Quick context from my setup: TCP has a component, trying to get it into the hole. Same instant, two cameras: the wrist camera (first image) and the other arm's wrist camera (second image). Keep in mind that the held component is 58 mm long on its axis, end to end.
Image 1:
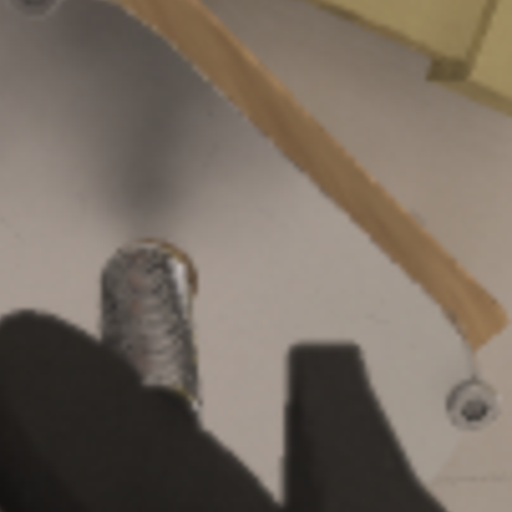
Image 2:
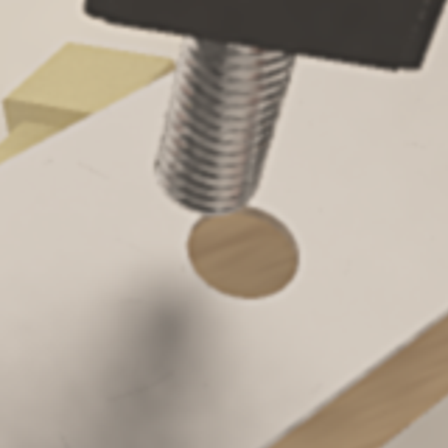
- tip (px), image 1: (145, 283)
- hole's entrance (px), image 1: (150, 283)
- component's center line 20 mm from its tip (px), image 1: (148, 372)
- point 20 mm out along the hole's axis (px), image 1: (153, 365)
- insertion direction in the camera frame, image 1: [-0.03, -0.51, 0.86]
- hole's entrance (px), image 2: (243, 250)
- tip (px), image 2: (206, 175)
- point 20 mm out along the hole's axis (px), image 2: (283, 118)
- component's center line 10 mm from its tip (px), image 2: (225, 104)
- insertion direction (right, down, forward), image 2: [-0.20, 0.69, 0.69]
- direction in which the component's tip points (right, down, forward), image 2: [-0.20, 0.69, 0.69]
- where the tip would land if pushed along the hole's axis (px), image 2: (187, 248)
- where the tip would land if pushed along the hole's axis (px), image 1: (143, 240)
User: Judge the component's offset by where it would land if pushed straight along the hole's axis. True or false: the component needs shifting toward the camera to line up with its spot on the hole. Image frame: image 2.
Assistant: False
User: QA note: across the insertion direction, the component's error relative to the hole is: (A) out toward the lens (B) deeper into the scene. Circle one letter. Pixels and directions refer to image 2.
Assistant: A
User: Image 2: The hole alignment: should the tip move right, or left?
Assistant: right
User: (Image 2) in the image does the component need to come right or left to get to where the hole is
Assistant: right
